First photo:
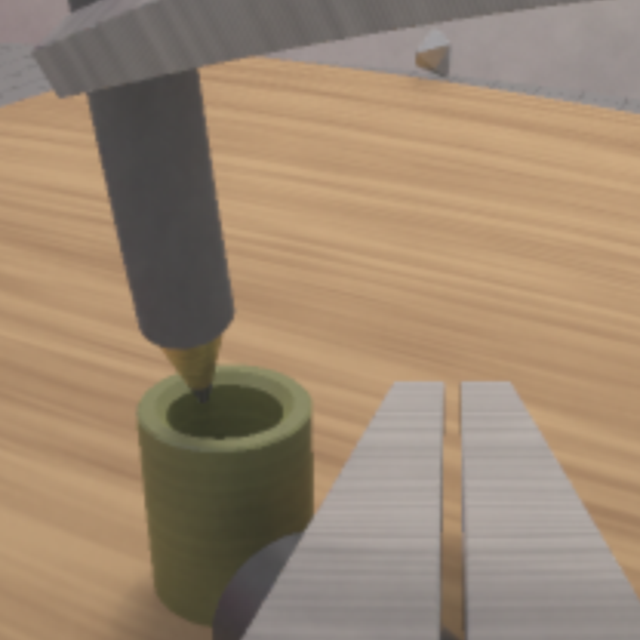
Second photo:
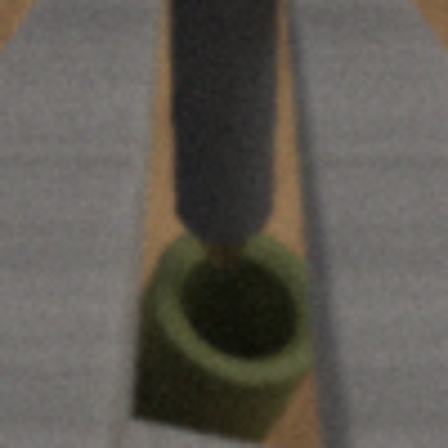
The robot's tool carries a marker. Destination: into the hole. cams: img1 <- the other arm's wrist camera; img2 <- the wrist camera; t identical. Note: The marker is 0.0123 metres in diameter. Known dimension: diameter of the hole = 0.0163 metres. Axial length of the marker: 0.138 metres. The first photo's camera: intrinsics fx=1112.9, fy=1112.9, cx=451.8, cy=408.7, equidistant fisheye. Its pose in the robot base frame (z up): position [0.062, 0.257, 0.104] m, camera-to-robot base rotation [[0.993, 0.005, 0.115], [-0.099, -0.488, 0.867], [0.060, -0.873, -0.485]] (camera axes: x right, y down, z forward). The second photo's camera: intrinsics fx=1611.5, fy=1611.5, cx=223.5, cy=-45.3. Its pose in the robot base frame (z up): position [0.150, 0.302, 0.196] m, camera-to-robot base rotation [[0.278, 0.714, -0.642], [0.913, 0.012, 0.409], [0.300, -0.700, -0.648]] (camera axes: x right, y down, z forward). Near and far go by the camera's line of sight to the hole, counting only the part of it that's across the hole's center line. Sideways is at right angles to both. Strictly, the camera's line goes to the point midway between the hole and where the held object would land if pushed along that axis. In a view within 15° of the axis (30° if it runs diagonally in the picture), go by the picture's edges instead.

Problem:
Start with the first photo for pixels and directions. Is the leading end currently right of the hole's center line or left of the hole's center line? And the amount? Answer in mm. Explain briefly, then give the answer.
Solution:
Leading end at [203, 399], hole at [224, 403]
Gap along the axis ≈ 1.9 mm
Pushed straight in, it lands at [204, 412]
Its miss has a component of 20.1 px left
Scale that way ≈ 7.32 px/mm
Offset = 20.1 / 7.32 = 2.7 mm
=> Left, 2.7 mm
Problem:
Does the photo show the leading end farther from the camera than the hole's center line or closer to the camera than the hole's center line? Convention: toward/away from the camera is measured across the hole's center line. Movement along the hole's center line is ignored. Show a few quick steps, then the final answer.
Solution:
The first photo: leading end at [203, 399], hole at [224, 403]
The second photo: leading end at [223, 276], hole at [242, 299]
Let g be the gap along the axis, d the offset away from the first photo's camera, and s the offset to the right in the first photo
s ≈ -2.7 mm
In the first photo it looks 0.6 mm out along the axis: 0.88 g + 0.48 d = 0.6
In the second photo it looks -3.5 mm across the axis (right is positive): 0.68 d + 0.74 s = -3.5
Solving: g = 1.9 mm, d = -2.2 mm
=> Closer
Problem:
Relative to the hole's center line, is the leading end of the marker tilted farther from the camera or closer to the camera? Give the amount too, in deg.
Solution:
Farther, 16 degrees
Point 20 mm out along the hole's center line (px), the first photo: [219, 267]
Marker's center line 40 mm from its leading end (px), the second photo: [223, 65]
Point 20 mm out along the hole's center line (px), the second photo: [292, 207]
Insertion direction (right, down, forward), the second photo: [-0.30, 0.70, 0.65]
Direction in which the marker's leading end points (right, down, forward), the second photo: [0.00, 0.73, 0.69]
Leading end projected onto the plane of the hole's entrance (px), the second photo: [219, 284]
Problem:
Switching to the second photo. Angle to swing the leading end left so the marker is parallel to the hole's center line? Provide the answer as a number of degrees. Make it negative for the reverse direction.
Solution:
16
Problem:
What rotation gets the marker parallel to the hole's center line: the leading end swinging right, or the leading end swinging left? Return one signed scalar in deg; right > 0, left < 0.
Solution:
-16
